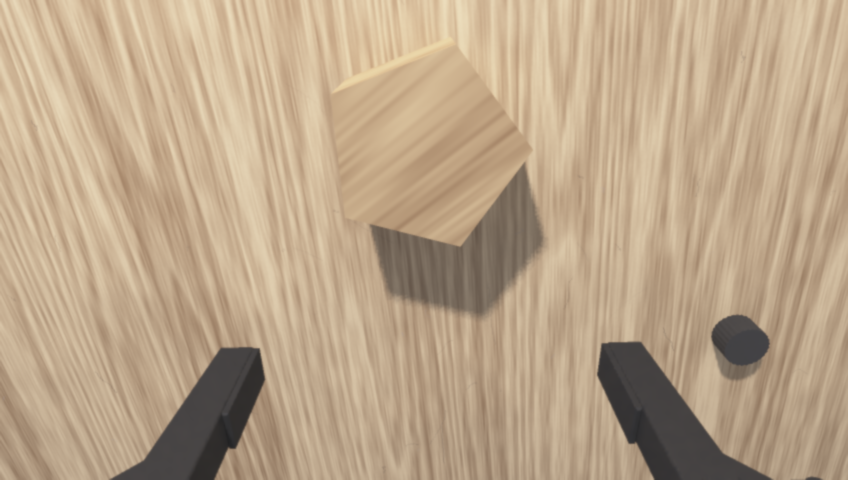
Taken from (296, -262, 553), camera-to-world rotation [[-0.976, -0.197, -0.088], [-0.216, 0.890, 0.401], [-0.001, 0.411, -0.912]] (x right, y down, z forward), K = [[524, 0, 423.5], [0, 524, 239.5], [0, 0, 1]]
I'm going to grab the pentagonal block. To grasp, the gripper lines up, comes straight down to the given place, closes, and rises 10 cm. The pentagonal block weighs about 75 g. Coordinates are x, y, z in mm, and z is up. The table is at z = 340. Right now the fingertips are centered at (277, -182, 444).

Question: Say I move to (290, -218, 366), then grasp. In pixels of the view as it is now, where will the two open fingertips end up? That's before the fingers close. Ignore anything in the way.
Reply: (298, 141) and (534, 137)

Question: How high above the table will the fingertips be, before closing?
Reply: 26 mm

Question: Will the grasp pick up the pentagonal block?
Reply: Yes
